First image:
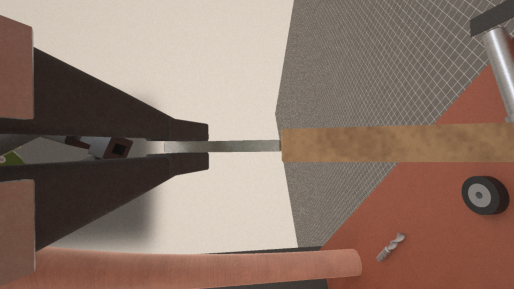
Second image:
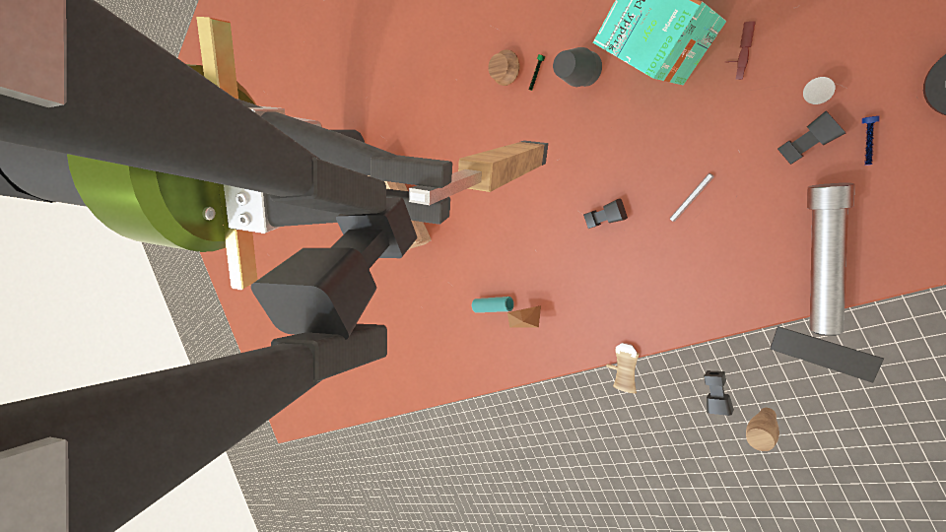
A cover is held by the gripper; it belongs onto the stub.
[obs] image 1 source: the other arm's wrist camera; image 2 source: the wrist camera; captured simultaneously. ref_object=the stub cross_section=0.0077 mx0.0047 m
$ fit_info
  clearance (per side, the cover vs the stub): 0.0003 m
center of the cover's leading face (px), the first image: [119, 149]
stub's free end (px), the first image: [167, 147]
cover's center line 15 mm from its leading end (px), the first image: [95, 140]
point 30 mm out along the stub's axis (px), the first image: [110, 148]
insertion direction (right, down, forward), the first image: [0.98, -0.02, -0.21]
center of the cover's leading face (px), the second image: [386, 219]
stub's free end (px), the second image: [417, 197]
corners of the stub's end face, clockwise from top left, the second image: [410, 192], [424, 194], [424, 201], [410, 199]
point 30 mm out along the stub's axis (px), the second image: [366, 216]
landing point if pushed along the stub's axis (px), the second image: [436, 197]
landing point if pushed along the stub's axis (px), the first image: [175, 148]

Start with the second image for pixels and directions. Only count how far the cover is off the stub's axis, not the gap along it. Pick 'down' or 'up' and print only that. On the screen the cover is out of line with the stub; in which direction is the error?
down

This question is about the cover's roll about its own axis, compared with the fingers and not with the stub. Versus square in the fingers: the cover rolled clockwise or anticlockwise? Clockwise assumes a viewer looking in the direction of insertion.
clockwise

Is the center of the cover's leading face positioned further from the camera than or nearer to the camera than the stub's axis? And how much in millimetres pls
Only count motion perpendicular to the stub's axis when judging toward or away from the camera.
6.6 mm nearer

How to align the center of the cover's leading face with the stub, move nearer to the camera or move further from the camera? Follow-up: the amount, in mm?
6.6 mm further

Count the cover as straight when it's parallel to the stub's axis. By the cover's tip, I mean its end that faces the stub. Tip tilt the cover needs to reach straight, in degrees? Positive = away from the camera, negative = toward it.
+8°

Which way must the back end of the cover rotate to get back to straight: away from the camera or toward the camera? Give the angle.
Toward the camera, 8°

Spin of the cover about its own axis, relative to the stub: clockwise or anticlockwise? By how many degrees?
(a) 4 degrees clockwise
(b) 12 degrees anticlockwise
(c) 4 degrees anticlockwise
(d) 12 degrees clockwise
b

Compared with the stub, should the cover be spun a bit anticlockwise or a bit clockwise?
clockwise

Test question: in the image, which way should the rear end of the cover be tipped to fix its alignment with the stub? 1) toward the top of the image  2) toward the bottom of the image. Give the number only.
1

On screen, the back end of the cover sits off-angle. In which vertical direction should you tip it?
Up

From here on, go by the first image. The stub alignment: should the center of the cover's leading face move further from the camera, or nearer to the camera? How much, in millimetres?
7.0 mm nearer

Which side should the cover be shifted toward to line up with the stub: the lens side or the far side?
the lens side
